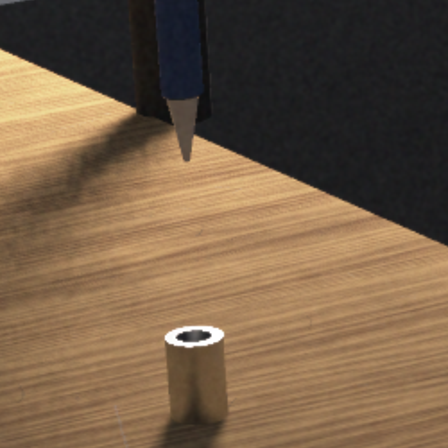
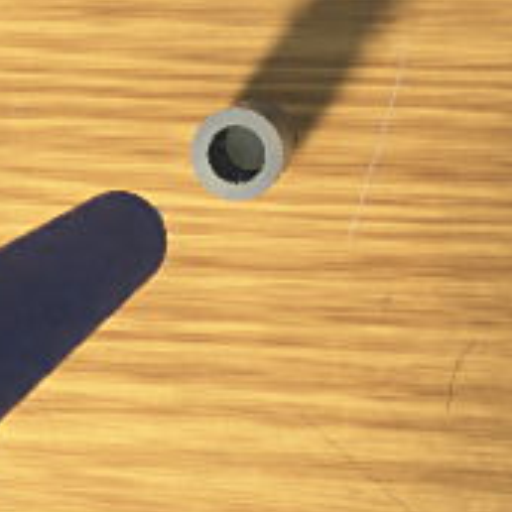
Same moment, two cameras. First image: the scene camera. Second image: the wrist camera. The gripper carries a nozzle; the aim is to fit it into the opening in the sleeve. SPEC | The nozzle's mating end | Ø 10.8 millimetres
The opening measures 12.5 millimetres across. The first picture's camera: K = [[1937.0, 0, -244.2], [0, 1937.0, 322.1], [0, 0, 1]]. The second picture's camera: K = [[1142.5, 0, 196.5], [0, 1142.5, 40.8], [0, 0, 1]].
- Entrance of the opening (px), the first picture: (193, 336)
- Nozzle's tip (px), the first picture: (186, 161)
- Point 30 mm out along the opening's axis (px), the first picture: (188, 254)
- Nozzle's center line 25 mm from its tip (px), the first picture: (182, 89)
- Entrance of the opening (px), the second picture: (236, 154)
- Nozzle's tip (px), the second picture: (157, 211)
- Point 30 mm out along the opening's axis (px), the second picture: (210, 172)
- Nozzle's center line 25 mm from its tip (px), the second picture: (116, 241)
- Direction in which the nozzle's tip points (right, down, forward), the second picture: [0.19, -0.02, 0.98]
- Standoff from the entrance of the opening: 0.0619 m
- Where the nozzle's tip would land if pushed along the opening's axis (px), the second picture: (223, 164)
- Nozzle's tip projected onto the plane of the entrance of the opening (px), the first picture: (198, 332)

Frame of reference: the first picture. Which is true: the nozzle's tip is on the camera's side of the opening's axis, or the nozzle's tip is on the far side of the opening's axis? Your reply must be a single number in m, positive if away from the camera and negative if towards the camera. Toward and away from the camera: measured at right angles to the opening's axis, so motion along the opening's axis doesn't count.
0.0031

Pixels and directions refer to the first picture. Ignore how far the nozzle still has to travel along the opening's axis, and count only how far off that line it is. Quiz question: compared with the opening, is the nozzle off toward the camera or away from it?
Away from it

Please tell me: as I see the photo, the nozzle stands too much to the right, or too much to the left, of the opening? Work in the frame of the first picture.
Too much to the right

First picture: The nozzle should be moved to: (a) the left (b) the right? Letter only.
a

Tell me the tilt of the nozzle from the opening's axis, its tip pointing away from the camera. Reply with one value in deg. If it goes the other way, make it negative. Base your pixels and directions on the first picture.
0

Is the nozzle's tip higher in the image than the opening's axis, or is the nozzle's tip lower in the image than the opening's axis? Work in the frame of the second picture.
Lower
